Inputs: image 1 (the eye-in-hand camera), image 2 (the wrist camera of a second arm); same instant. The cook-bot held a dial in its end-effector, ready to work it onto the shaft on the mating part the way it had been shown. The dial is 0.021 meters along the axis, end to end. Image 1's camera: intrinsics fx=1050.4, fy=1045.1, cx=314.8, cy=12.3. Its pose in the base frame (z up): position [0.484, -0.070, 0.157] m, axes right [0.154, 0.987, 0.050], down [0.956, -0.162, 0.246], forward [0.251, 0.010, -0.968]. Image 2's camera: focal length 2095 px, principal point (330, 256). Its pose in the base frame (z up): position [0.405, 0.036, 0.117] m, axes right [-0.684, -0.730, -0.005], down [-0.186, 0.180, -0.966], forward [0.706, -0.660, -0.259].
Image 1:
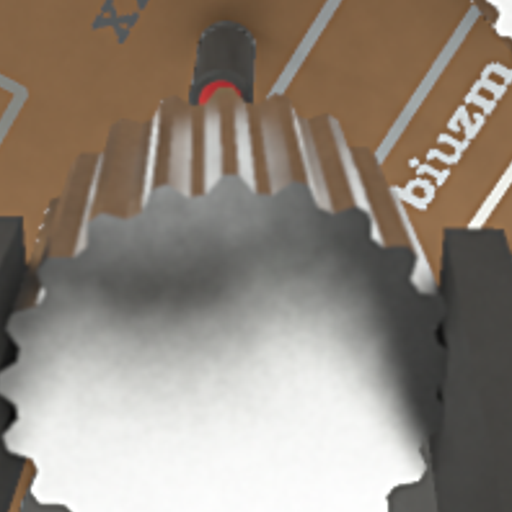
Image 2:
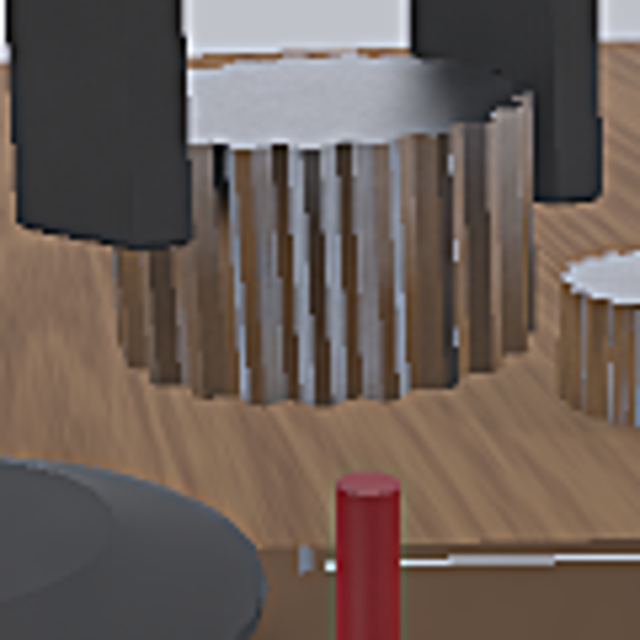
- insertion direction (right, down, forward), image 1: [-0.05, -0.25, 0.97]
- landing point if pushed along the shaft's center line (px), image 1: (230, 205)
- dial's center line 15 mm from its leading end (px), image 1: (230, 346)
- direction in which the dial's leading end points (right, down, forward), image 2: [0.05, 0.96, 0.29]
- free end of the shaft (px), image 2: (368, 483)
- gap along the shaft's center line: 13 mm
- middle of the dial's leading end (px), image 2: (327, 333)
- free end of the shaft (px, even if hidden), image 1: (212, 176)
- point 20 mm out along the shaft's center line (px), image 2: (368, 262)
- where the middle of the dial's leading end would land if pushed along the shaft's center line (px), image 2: (328, 475)
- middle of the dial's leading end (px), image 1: (226, 262)
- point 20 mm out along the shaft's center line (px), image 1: (202, 263)
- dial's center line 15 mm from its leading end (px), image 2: (319, 165)
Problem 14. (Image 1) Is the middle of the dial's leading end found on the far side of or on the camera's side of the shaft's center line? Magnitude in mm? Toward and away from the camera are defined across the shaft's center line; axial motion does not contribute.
3 mm to the far side
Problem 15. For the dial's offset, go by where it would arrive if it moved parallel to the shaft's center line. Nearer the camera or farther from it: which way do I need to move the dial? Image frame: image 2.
Nearer the camera.
